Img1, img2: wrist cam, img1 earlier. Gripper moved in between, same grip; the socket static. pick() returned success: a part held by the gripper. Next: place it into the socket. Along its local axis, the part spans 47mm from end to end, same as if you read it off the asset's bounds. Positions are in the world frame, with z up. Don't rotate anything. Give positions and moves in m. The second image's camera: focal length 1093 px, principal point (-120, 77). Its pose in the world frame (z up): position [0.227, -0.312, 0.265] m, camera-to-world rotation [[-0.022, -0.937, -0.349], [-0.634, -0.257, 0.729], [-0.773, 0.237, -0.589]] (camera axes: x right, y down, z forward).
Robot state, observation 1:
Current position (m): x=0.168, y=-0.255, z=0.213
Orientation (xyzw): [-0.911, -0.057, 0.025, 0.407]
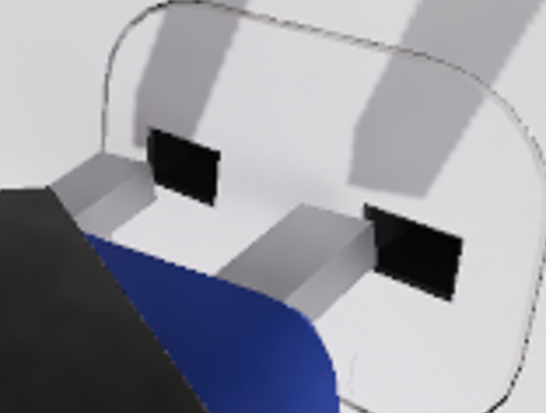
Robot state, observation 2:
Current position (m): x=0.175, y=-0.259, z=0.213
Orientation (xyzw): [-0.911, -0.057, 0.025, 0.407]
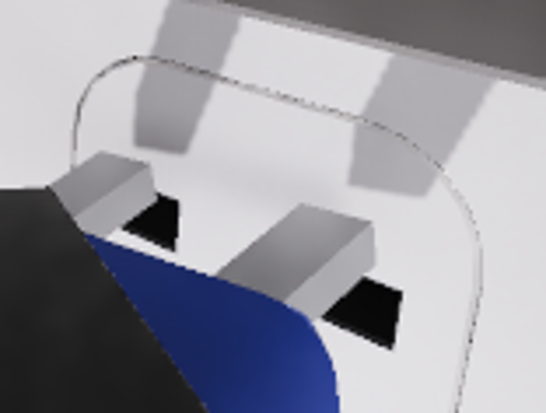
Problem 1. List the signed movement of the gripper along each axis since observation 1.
x=0.007, y=-0.004, z=0.000
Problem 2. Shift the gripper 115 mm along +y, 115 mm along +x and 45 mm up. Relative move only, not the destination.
x=0.115, y=0.115, z=0.045
